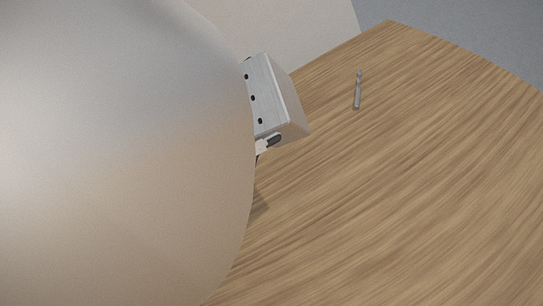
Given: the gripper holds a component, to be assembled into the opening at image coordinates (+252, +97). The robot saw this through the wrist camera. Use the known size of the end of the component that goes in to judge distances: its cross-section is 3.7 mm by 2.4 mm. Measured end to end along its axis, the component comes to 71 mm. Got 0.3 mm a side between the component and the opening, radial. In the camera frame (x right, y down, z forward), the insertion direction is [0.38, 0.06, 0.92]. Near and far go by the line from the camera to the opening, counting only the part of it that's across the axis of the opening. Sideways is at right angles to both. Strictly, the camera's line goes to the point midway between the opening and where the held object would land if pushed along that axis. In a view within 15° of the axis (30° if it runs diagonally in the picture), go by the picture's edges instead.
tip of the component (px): (265, 142)
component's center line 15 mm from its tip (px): (258, 147)
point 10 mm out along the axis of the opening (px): (245, 93)
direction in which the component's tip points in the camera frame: [0.24, -0.21, 0.95]
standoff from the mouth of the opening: 1 mm
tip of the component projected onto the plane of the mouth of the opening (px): (266, 143)
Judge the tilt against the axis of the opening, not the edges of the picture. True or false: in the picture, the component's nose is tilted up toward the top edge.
True
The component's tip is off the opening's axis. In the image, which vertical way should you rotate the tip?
Down
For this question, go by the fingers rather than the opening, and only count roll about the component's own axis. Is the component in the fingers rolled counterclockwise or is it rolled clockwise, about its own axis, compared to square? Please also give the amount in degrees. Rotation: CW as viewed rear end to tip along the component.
Unclear from this view: somewhere between 10° counterclockwise and 57° counterclockwise. A closer look or another angle would help.
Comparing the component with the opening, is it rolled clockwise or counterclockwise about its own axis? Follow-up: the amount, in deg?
Hard to tell from this view: somewhere between 8° clockwise and 39° counterclockwise. A closer look or another angle would help.
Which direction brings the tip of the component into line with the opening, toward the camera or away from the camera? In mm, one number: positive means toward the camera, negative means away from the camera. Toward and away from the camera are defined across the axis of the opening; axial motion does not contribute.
-21
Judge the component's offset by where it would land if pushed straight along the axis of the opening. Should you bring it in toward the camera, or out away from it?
Out away from it
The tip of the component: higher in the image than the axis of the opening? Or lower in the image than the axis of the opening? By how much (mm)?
23 mm lower
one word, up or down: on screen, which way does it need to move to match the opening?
up
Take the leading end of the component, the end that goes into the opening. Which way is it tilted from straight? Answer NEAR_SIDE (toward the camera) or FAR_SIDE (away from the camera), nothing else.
FAR_SIDE
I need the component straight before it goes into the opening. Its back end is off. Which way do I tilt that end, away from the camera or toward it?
Away from the camera.
